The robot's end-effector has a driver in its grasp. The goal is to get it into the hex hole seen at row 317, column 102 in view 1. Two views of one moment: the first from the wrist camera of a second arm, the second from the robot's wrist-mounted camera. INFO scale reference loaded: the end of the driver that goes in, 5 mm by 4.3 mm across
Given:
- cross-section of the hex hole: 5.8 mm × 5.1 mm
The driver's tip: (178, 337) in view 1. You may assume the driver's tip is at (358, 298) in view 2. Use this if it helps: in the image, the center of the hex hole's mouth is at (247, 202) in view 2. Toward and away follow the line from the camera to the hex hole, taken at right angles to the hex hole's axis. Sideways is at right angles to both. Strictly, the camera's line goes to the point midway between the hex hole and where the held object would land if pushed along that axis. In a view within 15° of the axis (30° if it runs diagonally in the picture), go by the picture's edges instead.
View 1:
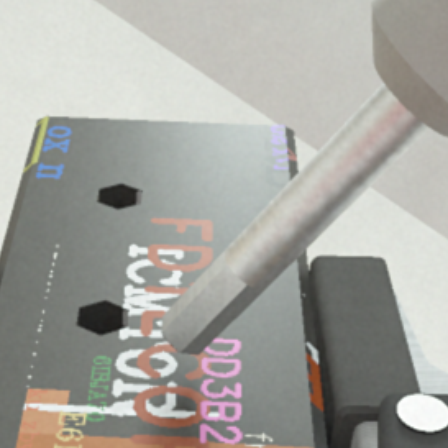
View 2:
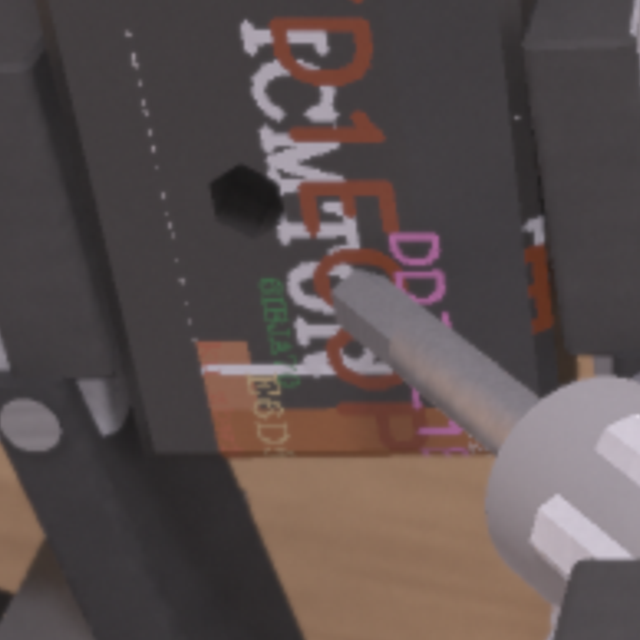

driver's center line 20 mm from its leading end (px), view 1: (324, 189)
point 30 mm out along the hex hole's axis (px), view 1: (99, 23)
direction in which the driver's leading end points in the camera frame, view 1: [-0.58, 0.59, 0.57]
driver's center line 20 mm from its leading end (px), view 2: (488, 403)
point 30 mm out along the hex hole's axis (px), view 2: (154, 394)
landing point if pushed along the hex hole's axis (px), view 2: (364, 281)
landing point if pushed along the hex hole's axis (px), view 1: (177, 361)
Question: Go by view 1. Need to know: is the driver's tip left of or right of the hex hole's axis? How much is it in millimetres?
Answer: 7 mm right
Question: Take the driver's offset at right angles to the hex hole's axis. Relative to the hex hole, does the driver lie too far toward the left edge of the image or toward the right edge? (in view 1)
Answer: It lies too far toward the right edge.
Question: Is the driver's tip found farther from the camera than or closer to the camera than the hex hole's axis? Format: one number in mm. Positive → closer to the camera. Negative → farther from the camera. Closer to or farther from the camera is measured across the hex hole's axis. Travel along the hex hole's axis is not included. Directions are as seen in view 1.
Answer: 7
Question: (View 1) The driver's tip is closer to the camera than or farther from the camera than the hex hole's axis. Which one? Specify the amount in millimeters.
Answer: 7 mm closer
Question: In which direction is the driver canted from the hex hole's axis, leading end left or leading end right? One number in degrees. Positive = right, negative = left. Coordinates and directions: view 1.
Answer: -34
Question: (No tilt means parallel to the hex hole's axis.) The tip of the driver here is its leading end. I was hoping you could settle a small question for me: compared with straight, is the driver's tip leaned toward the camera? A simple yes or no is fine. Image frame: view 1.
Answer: No
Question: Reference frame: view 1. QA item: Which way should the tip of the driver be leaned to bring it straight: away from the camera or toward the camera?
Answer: The tip should be leaned 2° toward the camera.
